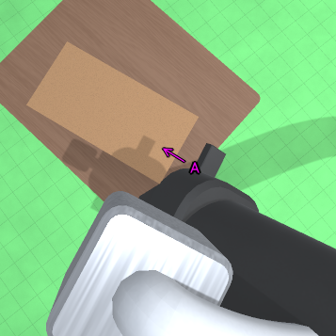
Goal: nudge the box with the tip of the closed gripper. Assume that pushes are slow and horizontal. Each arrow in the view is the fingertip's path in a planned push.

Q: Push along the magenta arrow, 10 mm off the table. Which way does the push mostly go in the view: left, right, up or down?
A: left

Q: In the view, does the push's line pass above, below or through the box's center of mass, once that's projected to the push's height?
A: Through it

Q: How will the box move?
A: It slides along with almost no turn.
